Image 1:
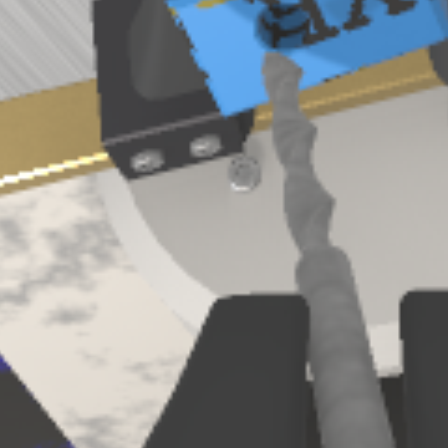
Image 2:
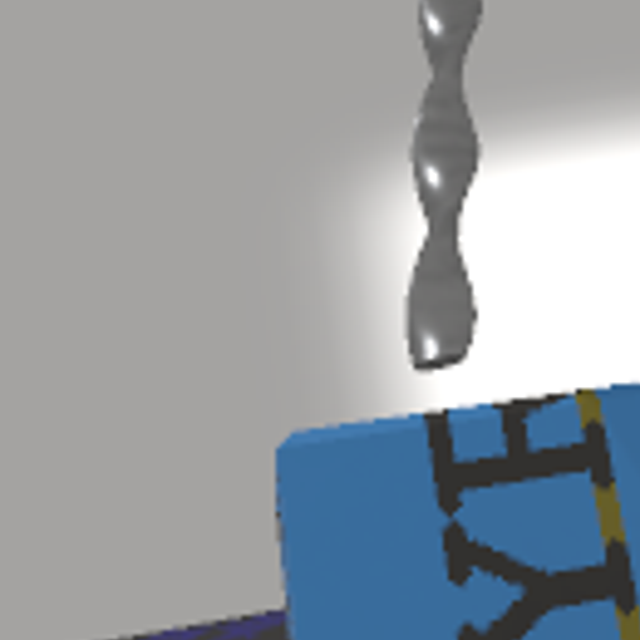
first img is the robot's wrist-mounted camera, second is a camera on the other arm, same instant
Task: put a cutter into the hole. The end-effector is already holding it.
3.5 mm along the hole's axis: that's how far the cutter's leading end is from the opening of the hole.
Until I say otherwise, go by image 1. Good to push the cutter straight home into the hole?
No. Tilt the cutter's tail end 8° left and 7° away from the camera, pivoting on its leading end. Move the cutter 1 mm toward the camera. Then guide it straight in.
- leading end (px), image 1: (281, 63)
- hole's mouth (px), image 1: (283, 29)
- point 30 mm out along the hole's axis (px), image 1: (263, 265)
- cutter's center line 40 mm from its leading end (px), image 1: (347, 394)
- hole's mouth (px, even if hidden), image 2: (458, 431)
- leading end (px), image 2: (439, 363)
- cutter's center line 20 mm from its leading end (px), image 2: (449, 40)
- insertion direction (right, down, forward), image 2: [0.18, 0.91, -0.37]
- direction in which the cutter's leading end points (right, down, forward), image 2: [0.01, 0.89, -0.45]
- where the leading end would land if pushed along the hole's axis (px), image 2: (449, 428)
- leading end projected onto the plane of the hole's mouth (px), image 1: (282, 42)
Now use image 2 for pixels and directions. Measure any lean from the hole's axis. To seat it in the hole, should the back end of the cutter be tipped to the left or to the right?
left
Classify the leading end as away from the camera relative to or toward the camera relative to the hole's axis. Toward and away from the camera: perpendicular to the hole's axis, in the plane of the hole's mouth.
toward
